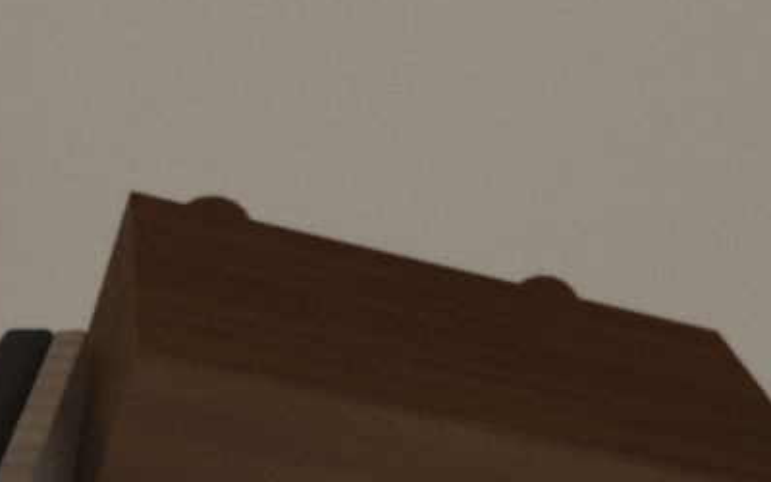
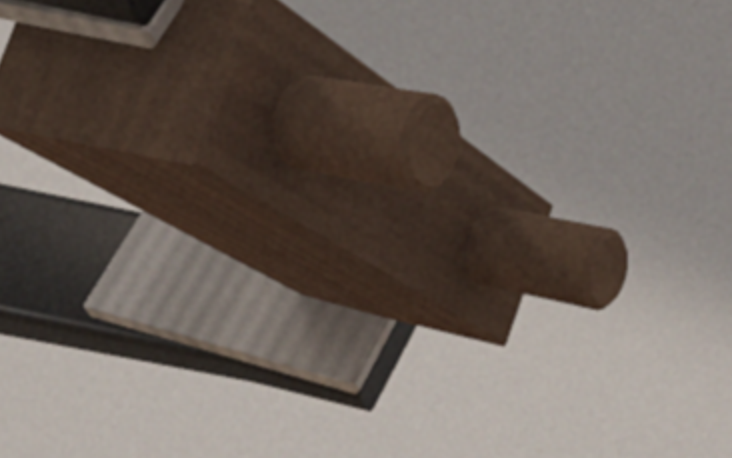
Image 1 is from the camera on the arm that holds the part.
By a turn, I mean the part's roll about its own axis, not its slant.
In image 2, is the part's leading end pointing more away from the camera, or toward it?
Toward

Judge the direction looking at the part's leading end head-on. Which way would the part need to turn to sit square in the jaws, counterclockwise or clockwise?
Clockwise

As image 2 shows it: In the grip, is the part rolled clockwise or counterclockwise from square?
Counterclockwise
